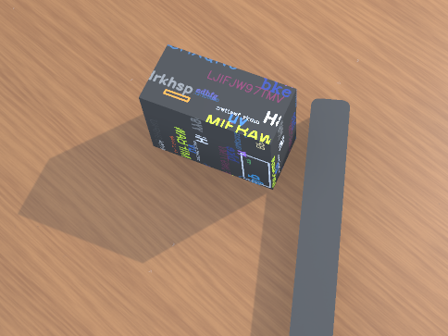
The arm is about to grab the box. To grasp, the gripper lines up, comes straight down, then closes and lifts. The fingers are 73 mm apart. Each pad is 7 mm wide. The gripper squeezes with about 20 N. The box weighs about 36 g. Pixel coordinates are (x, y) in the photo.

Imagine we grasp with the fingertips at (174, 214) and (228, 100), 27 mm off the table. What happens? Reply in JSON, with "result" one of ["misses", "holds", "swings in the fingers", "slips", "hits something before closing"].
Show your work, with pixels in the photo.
Way in: a finger hits the box at (220, 72).
Answer: {"result": "hits something before closing"}
